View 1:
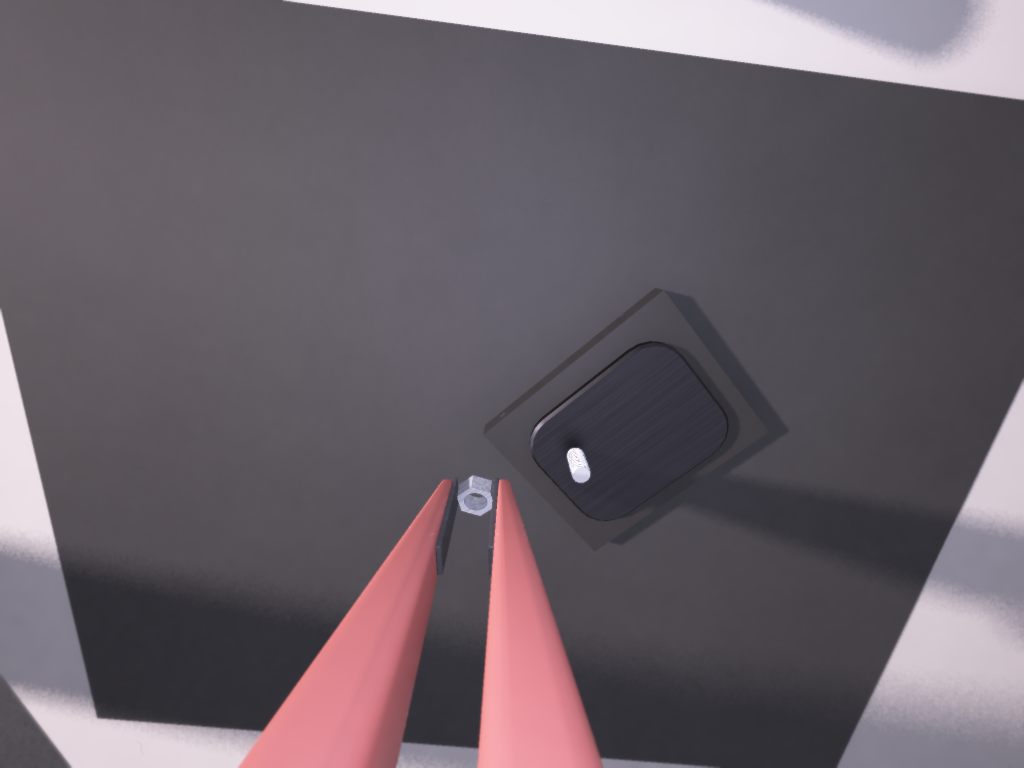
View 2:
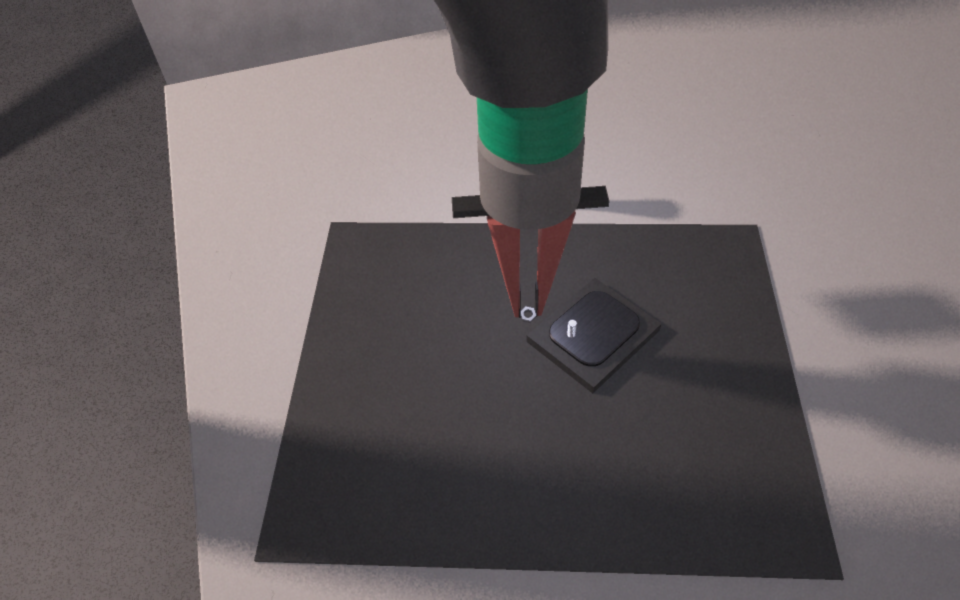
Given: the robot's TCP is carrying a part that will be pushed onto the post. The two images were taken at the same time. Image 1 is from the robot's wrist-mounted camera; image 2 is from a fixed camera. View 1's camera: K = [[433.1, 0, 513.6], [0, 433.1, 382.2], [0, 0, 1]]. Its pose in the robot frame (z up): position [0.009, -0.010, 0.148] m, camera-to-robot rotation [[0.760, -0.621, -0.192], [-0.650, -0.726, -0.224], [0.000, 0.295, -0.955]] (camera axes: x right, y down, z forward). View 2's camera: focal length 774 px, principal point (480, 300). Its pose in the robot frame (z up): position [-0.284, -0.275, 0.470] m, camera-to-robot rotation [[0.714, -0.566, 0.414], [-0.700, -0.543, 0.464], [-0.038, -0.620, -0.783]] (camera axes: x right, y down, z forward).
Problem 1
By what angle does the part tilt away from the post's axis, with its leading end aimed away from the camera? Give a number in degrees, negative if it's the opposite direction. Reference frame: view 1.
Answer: -13

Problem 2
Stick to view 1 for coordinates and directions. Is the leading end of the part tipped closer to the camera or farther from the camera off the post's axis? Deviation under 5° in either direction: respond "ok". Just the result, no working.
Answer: closer

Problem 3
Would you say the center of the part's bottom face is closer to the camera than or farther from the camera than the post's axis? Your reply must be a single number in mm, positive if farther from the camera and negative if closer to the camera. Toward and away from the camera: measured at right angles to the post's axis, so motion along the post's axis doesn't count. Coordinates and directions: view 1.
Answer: -3.7

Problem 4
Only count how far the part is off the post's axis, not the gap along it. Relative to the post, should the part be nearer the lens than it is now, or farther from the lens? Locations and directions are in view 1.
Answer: Farther
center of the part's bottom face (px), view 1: (477, 488)
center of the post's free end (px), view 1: (581, 474)
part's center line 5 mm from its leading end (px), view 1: (475, 501)
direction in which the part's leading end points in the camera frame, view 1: [0.04, -0.50, 0.86]
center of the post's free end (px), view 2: (572, 323)
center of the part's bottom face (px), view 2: (528, 316)
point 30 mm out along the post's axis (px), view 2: (575, 296)
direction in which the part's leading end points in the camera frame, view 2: [0.06, 0.43, 0.90]
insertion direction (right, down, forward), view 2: [0.04, 0.62, 0.78]
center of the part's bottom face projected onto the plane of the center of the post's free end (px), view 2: (528, 325)
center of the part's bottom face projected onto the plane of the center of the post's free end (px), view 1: (480, 471)
